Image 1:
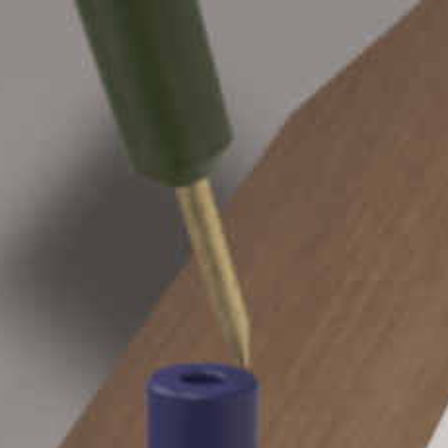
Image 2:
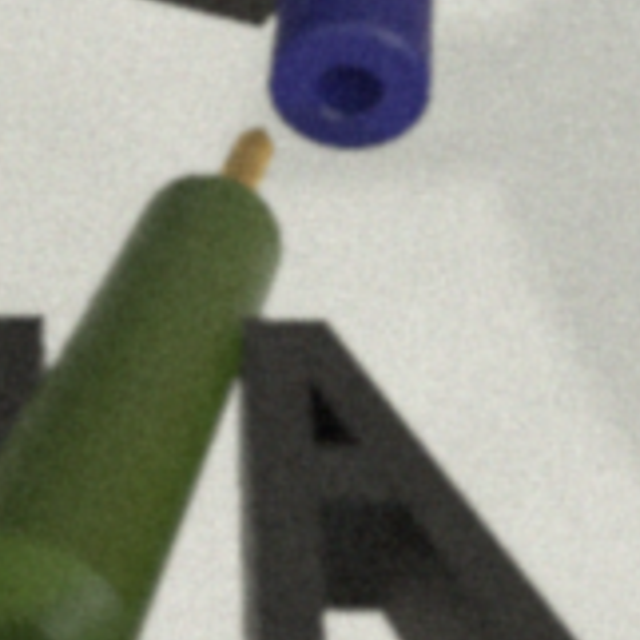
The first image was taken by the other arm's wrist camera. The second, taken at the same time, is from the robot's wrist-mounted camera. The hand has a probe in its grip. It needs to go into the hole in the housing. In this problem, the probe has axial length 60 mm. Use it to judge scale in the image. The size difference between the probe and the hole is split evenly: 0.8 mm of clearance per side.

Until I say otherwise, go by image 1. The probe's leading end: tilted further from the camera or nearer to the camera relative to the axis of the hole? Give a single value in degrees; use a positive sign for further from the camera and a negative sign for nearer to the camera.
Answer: +15

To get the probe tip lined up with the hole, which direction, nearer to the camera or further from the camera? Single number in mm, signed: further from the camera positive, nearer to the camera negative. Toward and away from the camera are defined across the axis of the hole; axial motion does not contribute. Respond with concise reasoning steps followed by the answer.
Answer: Image 1: leading end at (245, 365), hole at (202, 377)
Image 2: leading end at (263, 128), hole at (348, 93)
Let g be the gap along the axis, d the offset away from image 1's camera, and s the offset to the right in image 1
s ≈ 3.9 mm
In image 1 it looks 1.1 mm out along the axis: 0.96 g + 0.29 d - 0.01 s = 1.1
In image 2 it looks -5.2 mm across the axis (right is positive): 0.87 d - 0.49 s = -5.2
Solving: g = 2.3 mm, d = -3.8 mm
Answer: +3.8
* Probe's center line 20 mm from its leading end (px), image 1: (180, 146)
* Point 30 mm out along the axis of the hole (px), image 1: (206, 17)
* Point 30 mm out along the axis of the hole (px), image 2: (320, 456)
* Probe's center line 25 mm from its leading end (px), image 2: (191, 280)
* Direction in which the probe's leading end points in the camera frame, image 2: [0.21, -0.37, 0.91]
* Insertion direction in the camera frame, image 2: [0.13, -0.69, 0.71]
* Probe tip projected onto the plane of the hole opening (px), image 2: (265, 105)
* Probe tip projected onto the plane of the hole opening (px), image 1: (245, 390)
